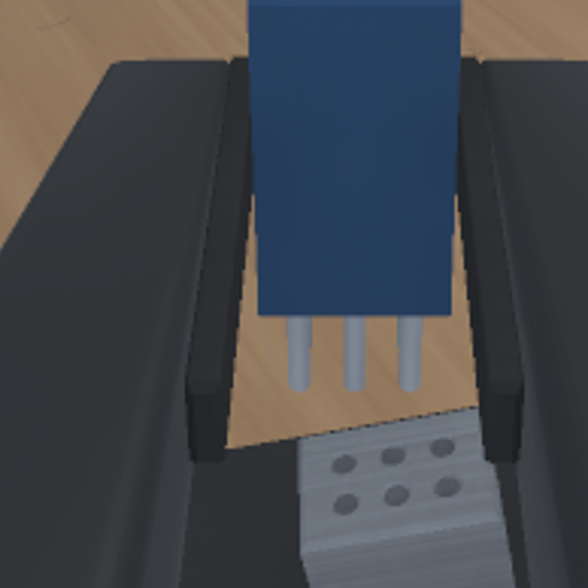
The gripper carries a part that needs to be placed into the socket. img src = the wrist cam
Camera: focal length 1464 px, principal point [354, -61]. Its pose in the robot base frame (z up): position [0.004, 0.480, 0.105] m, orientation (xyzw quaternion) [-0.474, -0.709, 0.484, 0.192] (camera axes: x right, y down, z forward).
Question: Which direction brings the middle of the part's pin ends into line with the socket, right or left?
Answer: right
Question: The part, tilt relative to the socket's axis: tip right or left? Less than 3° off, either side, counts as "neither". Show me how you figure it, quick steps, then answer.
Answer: Tip at [354, 364]
20 mm back along its center line: [354, 102]
If it were straight, that would be at [290, 111]
The difference has a component of 64.4 px right
At about 17.16 px/mm, that's 64.4 / 17.16 = 3.8 mm
Its top leans asin(3.8 / 20) = 11° that way, so its tip points left
Final answer: left
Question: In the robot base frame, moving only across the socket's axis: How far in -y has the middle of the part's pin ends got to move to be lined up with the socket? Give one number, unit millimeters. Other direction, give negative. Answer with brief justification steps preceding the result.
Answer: Move right ≈ 0.8 mm, along [-0.63, 0.78, 0.00]
Move away from the camera ≈ 1.1 mm, along [-0.78, -0.63, 0.00]
y: 0.8 × 0.78 + 1.1 × -0.63 = -0.1 mm
Final answer: +0.1
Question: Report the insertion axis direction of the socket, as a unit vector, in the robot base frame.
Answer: [0.00, 0.00, -1.00]
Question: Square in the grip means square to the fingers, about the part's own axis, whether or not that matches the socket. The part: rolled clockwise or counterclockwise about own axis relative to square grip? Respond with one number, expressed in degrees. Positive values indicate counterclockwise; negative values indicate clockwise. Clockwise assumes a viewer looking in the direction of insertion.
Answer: 0
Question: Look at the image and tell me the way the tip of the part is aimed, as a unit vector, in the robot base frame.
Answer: [0.11, -0.15, -0.98]
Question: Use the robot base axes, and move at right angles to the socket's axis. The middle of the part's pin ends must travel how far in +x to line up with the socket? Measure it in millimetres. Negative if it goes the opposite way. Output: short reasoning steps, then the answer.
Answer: Move right ≈ 0.8 mm, along [-0.63, 0.78, 0.00]
Move away from the camera ≈ 1.1 mm, along [-0.78, -0.63, 0.00]
x: 0.8 × -0.63 + 1.1 × -0.78 = -1.4 mm
Final answer: -1.4
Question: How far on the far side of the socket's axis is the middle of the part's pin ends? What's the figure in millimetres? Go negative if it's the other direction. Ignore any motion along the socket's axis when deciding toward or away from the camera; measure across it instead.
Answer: -1.1
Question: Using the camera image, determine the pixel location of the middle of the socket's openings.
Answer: [394, 473]
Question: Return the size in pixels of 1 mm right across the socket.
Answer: 14.6
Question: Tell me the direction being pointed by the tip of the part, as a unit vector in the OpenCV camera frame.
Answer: [0.00, 0.89, 0.45]
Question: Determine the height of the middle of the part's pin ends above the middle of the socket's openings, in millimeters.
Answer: 11.5 mm
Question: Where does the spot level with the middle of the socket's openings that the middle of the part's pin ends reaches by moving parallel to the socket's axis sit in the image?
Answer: [386, 488]
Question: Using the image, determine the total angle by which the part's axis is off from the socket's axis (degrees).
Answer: 11°
